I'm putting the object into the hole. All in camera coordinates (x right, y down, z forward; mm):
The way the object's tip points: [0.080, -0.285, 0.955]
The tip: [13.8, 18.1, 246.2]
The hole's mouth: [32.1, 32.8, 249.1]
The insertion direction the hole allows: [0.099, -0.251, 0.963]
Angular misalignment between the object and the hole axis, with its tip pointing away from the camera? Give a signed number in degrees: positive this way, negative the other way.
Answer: -2

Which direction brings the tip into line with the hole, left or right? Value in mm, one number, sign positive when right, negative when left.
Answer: 18

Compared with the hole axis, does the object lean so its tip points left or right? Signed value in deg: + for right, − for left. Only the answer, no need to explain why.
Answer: -1

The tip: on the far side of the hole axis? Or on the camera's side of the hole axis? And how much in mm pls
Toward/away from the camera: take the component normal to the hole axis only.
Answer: Camera's side, 15 mm
